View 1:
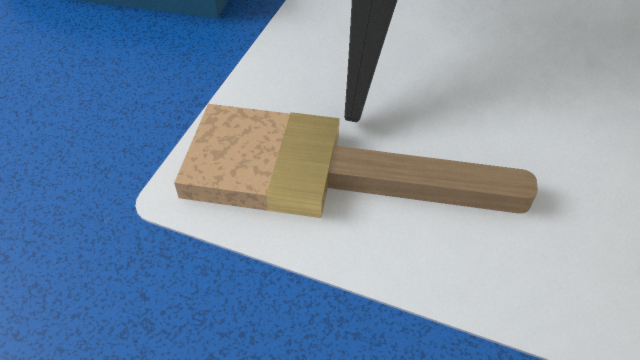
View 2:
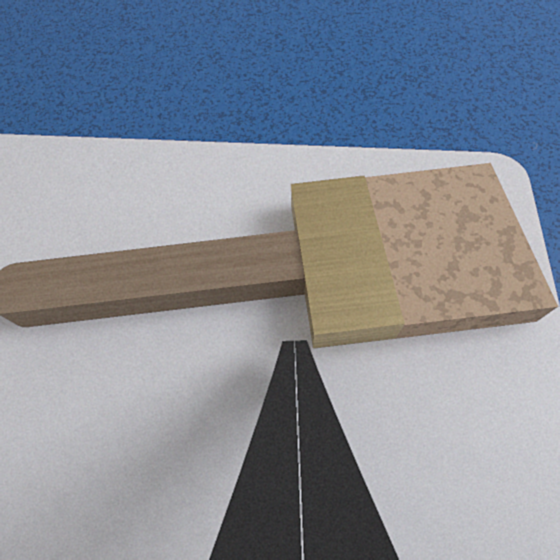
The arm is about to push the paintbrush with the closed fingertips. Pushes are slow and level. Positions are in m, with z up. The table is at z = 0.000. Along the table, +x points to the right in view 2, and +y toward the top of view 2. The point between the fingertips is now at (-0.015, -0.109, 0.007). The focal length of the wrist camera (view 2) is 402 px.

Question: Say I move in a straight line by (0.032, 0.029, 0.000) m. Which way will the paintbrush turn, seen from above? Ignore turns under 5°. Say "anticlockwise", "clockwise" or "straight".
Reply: anticlockwise
